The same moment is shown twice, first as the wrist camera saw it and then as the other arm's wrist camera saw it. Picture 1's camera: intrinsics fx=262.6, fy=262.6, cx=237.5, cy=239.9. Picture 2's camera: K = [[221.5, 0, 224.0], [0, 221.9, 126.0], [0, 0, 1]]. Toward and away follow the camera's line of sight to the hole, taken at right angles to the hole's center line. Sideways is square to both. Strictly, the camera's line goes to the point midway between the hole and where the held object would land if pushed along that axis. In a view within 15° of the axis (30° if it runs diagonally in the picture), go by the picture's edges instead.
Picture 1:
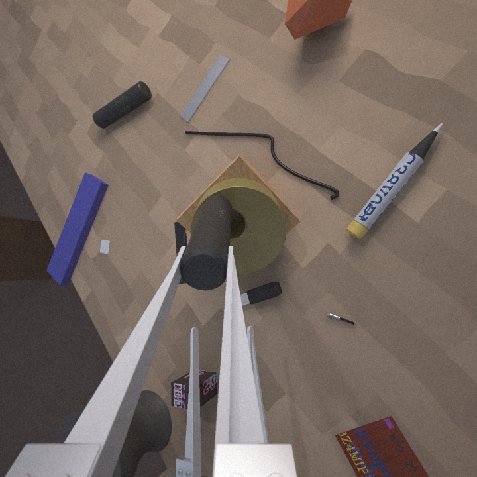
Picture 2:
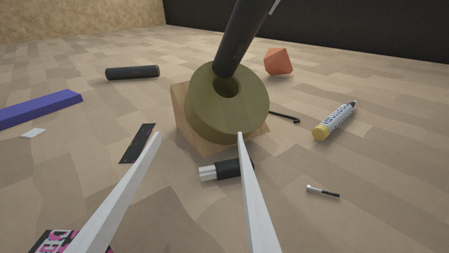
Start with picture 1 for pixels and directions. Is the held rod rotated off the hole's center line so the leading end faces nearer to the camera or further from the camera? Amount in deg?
0°
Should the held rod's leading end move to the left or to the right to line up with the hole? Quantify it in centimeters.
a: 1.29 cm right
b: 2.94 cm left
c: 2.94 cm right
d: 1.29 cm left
a
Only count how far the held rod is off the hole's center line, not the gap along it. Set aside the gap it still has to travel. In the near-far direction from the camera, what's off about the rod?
It's too near the camera.
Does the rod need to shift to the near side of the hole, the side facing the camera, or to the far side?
far
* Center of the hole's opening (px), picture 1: x=229, y=225
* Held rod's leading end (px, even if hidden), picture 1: x=217, y=208
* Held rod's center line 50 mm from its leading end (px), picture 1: x=212, y=230
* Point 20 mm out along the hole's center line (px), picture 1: x=229, y=234
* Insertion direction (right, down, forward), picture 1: [0.00, -0.43, 0.90]
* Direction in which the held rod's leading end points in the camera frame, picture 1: [0.00, -0.43, 0.90]
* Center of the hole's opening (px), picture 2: x=226, y=85
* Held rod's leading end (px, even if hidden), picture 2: x=222, y=69
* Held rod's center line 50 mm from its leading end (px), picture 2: x=238, y=35
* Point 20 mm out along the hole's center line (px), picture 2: x=232, y=74
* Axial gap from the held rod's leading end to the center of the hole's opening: 0.01 cm
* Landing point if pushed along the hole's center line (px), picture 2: x=222, y=69
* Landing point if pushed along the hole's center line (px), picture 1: x=217, y=208
